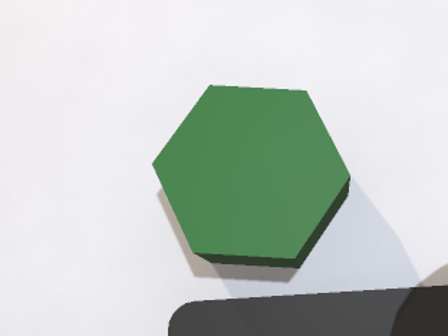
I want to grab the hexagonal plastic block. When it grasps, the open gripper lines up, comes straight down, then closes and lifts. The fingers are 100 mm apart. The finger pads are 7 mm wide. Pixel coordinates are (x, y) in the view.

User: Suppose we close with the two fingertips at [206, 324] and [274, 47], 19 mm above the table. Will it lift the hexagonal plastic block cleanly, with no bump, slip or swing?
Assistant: Yes
